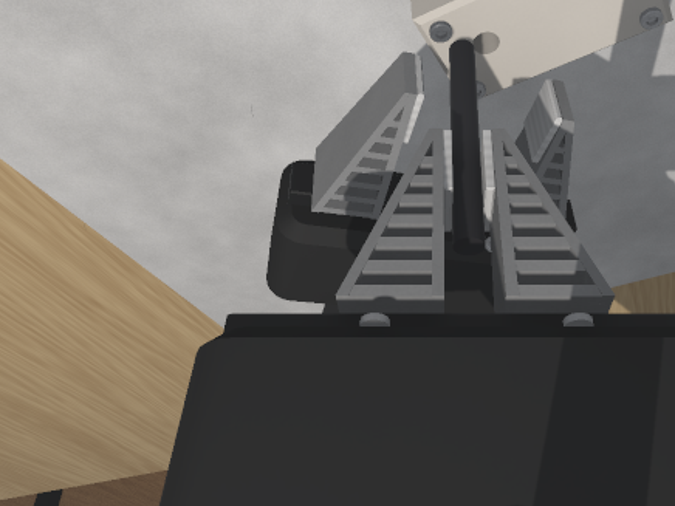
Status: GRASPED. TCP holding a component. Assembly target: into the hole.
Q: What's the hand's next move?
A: Tilt the component's tail end 4° right, pivoting on its tip. Move the component 6.6 mm right and 1.8 mm farther from the camera. Then slide it straight in.
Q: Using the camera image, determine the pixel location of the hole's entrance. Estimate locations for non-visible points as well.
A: (486, 43)
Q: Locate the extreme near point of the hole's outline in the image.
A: (484, 32)
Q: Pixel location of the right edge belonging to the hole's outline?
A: (499, 40)
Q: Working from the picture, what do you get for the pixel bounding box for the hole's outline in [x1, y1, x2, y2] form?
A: [472, 32, 499, 54]
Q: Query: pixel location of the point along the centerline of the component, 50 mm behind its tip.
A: (467, 199)
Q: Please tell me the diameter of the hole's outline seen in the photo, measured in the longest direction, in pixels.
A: 27 px
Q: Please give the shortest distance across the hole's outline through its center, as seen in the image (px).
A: 22 px
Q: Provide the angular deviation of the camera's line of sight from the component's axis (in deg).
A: 40°
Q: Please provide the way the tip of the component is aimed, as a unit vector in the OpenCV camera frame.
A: [0.00, -0.78, 0.63]
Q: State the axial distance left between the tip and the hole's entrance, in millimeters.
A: 3.0 mm
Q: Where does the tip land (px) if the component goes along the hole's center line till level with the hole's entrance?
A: (460, 42)
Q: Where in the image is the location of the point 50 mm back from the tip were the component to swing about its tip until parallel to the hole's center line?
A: (484, 193)
